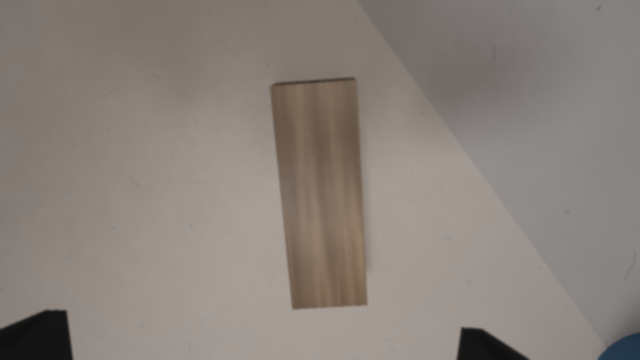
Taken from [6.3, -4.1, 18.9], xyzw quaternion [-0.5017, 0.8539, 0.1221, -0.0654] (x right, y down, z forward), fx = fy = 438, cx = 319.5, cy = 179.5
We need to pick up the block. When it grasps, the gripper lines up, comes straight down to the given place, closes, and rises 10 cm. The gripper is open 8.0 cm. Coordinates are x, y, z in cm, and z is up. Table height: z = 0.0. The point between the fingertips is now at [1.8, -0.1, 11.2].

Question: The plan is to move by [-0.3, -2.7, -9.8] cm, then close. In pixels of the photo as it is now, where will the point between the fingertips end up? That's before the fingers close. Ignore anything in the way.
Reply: [353, 176]

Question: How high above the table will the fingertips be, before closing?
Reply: 1.3 cm

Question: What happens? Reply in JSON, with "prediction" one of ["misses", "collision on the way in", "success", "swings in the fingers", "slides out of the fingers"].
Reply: {"prediction": "success"}
